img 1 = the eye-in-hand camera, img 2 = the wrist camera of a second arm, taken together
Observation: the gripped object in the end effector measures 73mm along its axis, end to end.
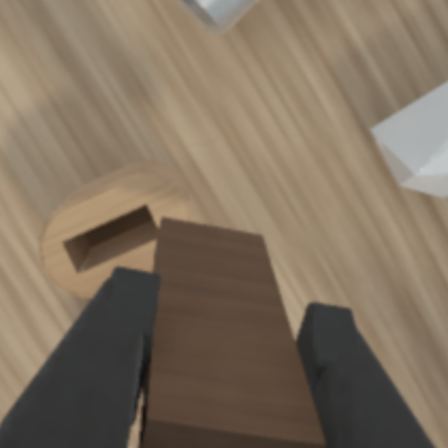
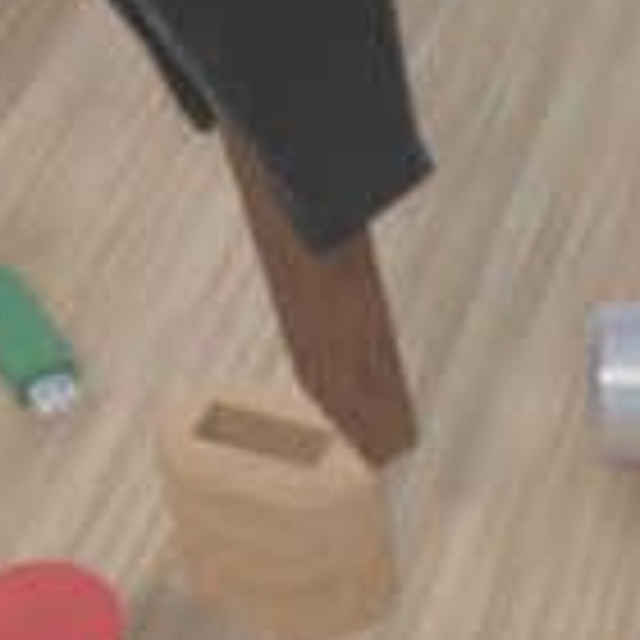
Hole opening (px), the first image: (111, 239)
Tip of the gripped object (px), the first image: (208, 243)
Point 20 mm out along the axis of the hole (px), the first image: (103, 260)
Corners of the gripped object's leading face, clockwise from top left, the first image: (161, 216), (262, 234), (254, 270), (154, 252)
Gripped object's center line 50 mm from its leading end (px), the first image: (221, 365)
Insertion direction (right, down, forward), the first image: [-0.01, -0.18, 0.98]
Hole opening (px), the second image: (263, 434)
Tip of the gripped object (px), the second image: (358, 413)
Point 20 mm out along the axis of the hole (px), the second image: (245, 326)
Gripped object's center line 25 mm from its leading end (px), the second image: (320, 275)
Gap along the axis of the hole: 16 mm
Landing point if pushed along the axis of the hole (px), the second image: (367, 496)
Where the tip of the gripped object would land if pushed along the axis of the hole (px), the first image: (205, 229)
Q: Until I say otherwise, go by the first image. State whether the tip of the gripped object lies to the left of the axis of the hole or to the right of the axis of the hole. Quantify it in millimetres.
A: Right, 20 mm
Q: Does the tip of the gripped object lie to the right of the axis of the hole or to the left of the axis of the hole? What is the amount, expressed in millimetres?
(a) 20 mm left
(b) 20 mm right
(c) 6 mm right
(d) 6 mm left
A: b
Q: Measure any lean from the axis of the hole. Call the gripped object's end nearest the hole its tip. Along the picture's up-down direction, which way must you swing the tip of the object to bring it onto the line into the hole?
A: Downward
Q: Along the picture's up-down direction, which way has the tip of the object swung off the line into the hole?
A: Upward
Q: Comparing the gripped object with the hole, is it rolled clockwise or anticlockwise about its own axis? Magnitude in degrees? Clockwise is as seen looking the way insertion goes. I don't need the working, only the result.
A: Clockwise, 35°
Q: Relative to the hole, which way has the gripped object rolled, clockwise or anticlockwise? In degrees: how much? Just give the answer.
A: Clockwise, 35°
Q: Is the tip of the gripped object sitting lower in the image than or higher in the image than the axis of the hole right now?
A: Higher
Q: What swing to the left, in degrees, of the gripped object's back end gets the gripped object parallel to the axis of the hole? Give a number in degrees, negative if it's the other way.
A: 0
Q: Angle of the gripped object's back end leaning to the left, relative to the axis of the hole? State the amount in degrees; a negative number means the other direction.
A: 0
